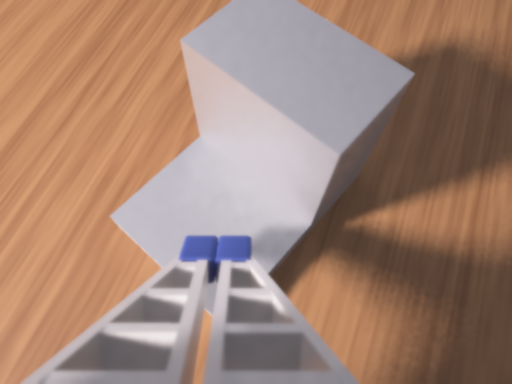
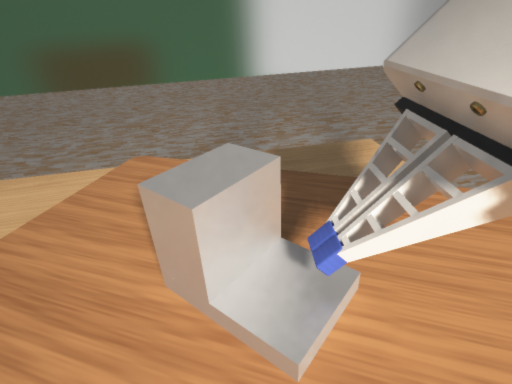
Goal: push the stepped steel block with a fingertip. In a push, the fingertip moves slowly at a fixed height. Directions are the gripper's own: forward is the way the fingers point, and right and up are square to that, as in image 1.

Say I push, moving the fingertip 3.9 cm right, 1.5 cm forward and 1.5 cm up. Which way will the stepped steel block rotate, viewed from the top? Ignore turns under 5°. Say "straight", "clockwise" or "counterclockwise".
counterclockwise

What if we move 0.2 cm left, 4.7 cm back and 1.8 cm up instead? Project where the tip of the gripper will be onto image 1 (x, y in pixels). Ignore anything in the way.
[184, 288]
